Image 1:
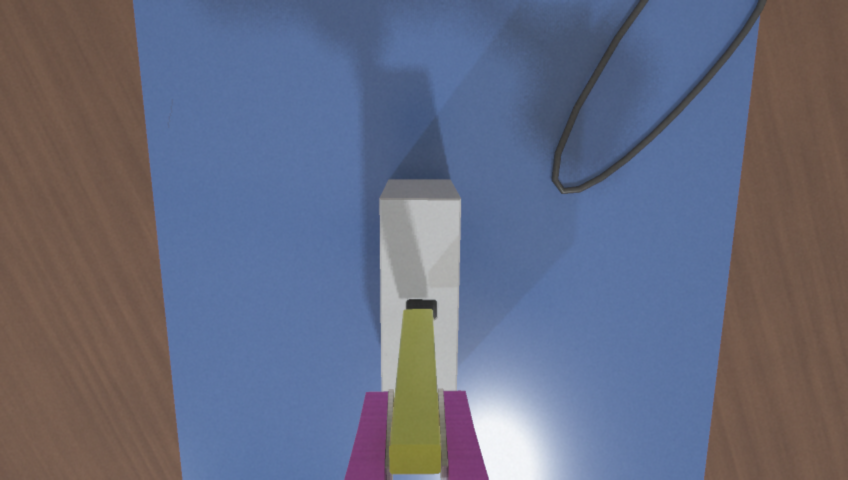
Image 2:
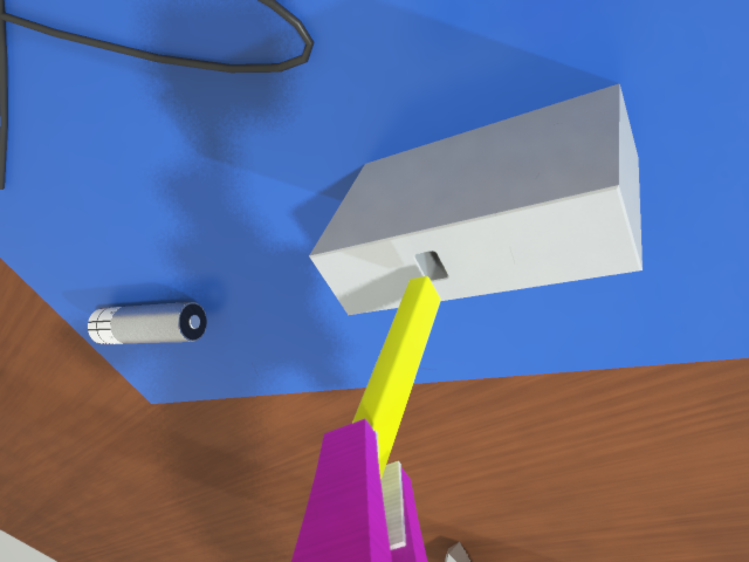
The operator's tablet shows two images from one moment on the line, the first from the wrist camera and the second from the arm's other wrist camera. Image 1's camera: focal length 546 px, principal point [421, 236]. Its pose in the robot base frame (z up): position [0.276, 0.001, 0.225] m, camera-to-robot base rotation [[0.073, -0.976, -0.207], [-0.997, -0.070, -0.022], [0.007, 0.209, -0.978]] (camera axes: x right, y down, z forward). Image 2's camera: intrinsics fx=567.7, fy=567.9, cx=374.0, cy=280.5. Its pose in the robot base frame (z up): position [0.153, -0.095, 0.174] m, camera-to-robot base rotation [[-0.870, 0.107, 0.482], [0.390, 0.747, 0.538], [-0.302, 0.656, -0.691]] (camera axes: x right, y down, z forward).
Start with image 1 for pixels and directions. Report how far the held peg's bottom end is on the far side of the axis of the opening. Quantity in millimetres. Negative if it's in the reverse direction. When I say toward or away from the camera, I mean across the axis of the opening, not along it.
-0.1

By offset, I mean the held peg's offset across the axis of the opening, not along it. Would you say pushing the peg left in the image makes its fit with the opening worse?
Yes
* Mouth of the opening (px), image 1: [421, 309]
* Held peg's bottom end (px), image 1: [417, 318]
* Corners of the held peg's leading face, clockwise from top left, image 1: [402, 309], [432, 309], [432, 327], [403, 327]
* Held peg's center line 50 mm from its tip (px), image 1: [416, 396]
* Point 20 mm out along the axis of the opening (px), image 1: [422, 332]
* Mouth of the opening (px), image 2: [431, 266]
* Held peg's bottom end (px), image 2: [425, 289]
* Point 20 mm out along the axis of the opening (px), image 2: [413, 316]
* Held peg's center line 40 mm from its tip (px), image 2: [381, 410]
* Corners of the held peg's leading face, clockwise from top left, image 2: [408, 279], [427, 275], [441, 300], [422, 303]
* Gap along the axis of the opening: 8.4 mm
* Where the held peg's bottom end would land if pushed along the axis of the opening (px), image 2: [432, 270]
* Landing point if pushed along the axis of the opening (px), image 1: [417, 309]
